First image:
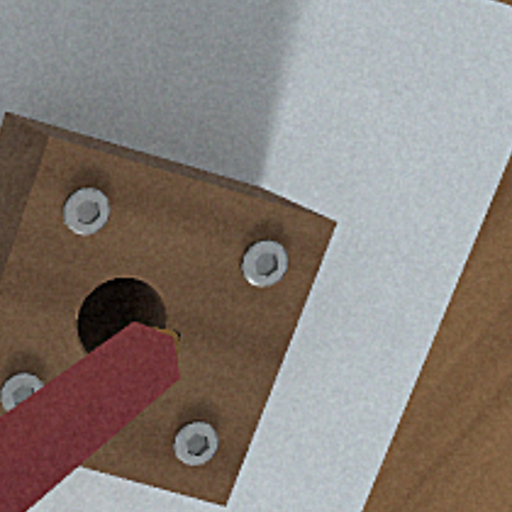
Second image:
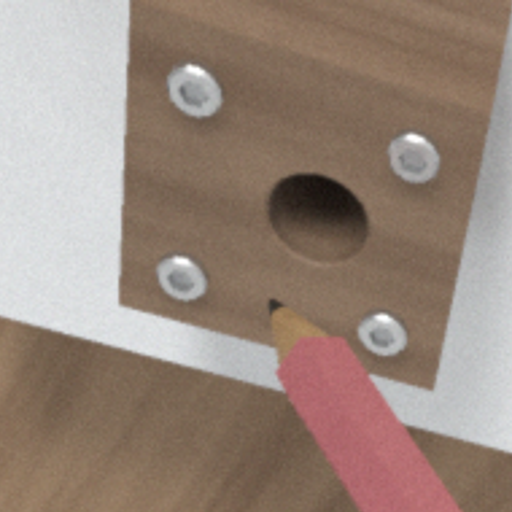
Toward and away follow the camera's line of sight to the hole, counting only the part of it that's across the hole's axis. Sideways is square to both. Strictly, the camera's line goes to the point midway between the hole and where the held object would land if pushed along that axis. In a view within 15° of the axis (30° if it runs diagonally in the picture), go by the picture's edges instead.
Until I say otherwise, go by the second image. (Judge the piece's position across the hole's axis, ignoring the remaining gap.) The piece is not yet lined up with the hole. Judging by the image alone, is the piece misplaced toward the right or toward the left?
Toward the left

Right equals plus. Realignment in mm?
1.8 mm

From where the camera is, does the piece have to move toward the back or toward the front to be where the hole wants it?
front

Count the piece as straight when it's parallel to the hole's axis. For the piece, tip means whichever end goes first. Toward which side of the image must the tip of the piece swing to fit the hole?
Right
